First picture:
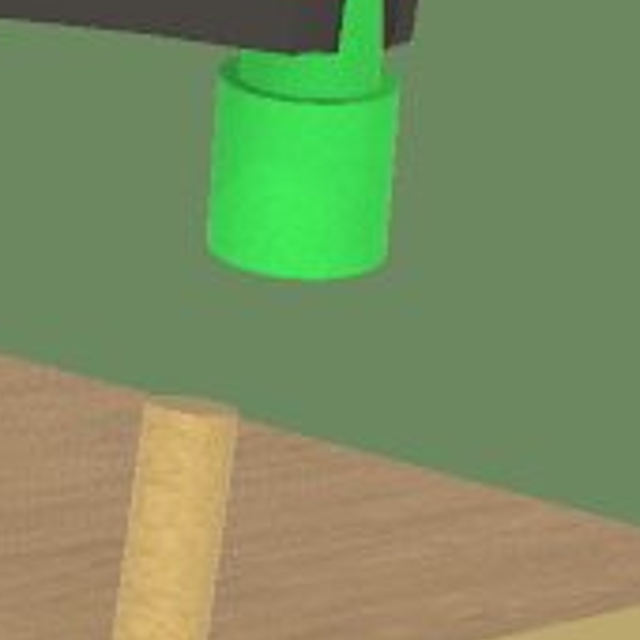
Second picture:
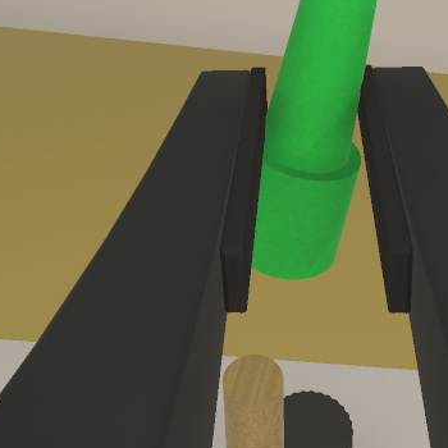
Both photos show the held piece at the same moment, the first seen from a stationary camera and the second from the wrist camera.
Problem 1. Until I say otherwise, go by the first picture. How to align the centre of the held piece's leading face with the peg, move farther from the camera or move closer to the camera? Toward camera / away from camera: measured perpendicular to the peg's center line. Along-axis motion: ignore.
Farther
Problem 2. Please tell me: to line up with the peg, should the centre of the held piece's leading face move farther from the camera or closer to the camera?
Farther
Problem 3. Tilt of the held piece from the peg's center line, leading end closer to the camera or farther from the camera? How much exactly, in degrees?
Farther, 11°
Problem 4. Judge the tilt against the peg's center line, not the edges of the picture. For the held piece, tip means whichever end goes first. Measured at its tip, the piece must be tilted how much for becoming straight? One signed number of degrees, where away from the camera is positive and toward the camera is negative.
-11°
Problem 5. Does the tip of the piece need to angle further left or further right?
Further left
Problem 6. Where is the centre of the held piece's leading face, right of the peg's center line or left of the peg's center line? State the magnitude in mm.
Right, 6.9 mm
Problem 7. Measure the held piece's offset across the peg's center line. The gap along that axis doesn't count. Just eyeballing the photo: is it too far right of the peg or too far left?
It's too far right.
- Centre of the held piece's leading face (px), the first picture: (296, 249)
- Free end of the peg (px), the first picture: (192, 405)
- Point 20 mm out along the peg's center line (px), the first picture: (224, 179)
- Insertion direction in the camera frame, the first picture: [-0.14, 0.97, 0.19]
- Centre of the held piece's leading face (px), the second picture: (281, 241)
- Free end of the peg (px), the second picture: (253, 378)
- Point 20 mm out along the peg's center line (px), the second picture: (249, 257)
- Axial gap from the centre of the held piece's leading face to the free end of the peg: 15.8 mm
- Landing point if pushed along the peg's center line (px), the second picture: (282, 330)
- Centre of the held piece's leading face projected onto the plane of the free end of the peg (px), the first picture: (269, 431)
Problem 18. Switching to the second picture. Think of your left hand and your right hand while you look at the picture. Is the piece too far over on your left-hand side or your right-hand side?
It's too far over on the right-hand side.
